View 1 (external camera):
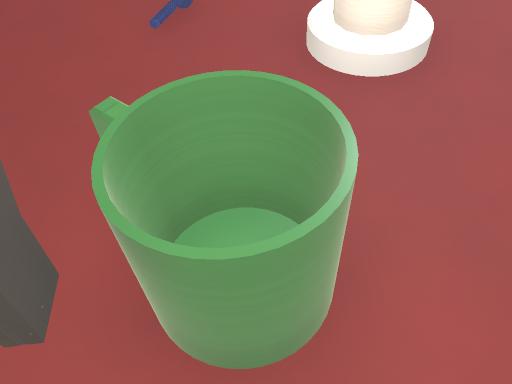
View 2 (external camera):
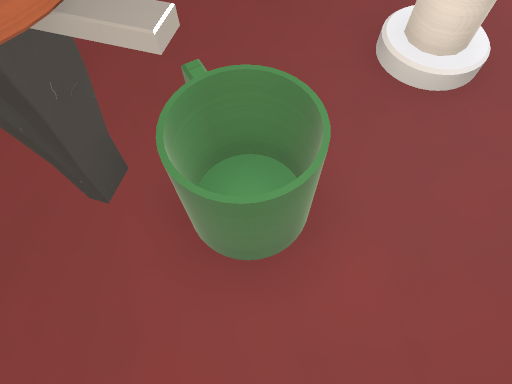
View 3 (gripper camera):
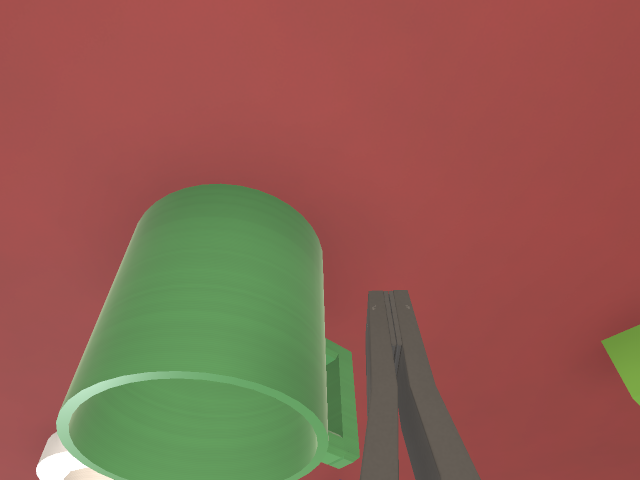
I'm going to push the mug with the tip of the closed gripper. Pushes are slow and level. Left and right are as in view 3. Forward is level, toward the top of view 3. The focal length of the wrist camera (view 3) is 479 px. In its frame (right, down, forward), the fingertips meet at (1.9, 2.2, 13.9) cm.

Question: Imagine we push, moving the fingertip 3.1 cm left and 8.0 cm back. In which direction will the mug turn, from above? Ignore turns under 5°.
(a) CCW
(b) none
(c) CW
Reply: c

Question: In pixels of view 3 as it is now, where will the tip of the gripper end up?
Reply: (289, 444)

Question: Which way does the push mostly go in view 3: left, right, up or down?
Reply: down

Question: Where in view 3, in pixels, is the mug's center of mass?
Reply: (230, 328)

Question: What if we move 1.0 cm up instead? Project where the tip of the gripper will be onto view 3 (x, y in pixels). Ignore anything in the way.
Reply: (389, 344)

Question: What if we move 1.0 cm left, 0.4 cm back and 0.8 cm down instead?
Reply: (349, 302)
